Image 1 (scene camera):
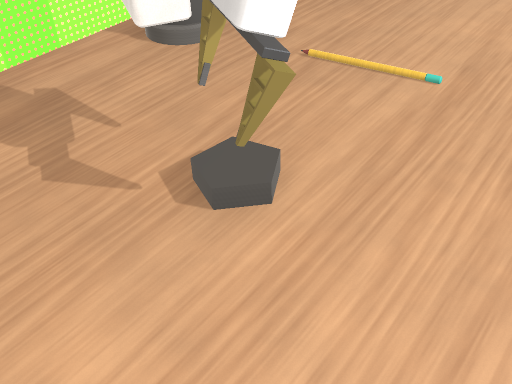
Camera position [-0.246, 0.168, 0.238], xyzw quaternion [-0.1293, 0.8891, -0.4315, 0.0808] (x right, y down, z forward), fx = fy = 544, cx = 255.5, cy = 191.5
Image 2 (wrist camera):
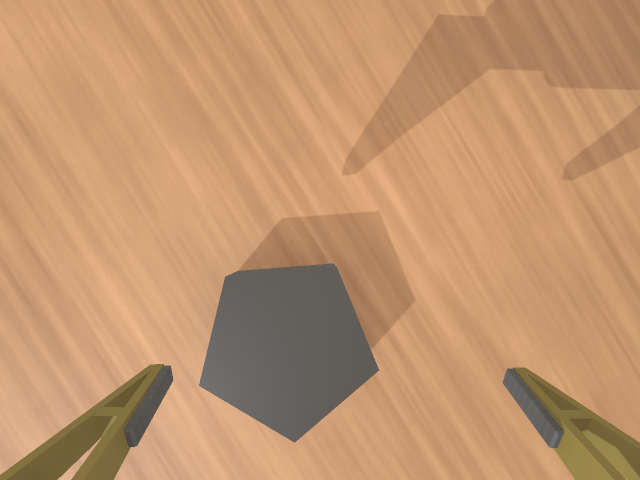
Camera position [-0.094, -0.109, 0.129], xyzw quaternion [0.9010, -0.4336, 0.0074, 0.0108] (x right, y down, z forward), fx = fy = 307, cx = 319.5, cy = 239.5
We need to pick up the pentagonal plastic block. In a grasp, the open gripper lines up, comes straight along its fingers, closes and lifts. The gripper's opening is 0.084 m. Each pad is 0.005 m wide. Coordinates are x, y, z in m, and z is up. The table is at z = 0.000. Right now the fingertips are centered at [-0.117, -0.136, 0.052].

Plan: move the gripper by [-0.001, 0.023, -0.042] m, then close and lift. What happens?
It's held firmly, and lifts cleanly.

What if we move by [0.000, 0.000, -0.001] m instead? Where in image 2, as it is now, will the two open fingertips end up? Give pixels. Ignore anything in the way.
[174, 370] and [501, 373]

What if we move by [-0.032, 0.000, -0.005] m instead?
[106, 457] and [420, 457]
